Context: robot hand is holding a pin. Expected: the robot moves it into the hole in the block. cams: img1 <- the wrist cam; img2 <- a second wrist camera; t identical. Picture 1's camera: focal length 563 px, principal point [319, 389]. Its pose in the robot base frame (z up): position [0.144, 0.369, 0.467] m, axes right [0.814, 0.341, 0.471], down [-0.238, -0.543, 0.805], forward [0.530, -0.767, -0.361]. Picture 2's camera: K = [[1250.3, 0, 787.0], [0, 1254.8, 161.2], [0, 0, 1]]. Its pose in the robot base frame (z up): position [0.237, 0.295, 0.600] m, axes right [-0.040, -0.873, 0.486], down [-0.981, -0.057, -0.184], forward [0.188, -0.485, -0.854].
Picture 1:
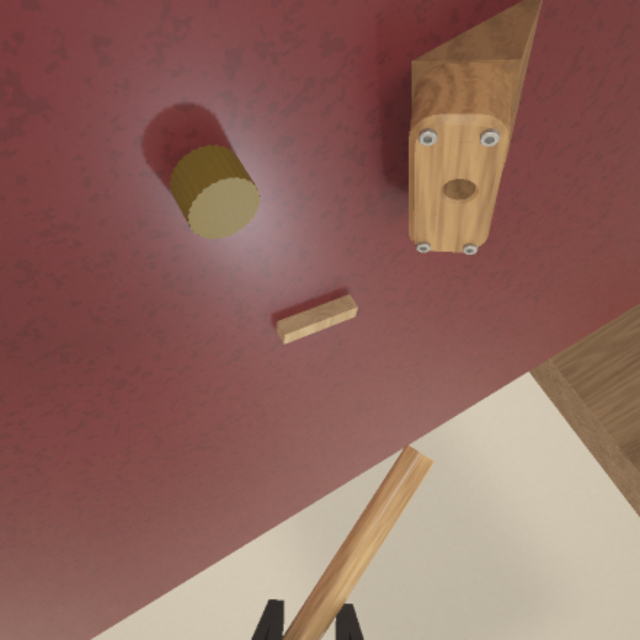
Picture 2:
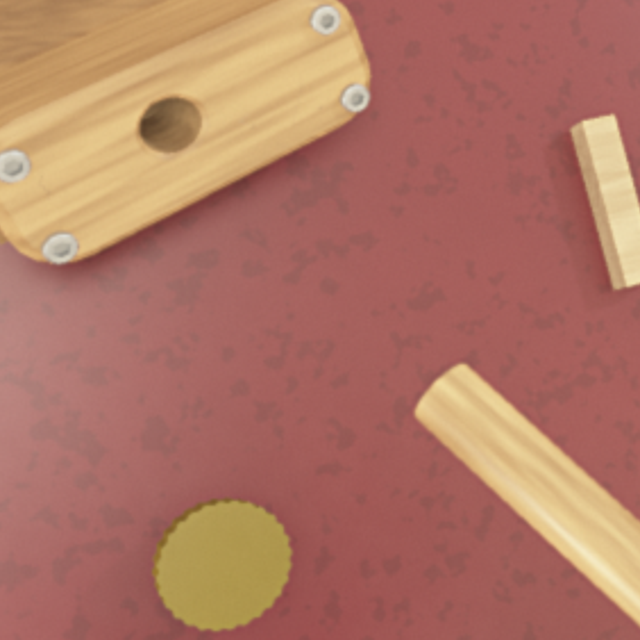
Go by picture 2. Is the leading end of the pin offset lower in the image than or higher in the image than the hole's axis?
lower
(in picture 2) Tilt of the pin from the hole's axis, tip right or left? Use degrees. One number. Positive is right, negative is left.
-12.6
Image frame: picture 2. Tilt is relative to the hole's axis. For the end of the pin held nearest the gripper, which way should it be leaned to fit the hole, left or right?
left
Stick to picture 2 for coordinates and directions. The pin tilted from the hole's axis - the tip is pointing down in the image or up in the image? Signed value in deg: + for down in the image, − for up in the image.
-25.0
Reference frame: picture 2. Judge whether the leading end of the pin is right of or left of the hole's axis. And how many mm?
right, 0.4 mm
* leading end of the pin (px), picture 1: [420, 453]
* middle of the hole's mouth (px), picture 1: [458, 191]
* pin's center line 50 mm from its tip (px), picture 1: [316, 614]
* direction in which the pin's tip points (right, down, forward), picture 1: [0.55, -0.84, 0.05]
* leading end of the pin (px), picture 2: [441, 391]
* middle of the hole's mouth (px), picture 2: [173, 127]
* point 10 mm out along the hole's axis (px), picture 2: [197, 149]
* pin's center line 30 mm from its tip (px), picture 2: [617, 552]
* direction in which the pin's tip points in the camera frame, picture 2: [-0.77, -0.61, 0.20]
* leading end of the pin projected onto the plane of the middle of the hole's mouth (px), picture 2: [182, 148]
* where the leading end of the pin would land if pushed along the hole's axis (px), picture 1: [445, 191]
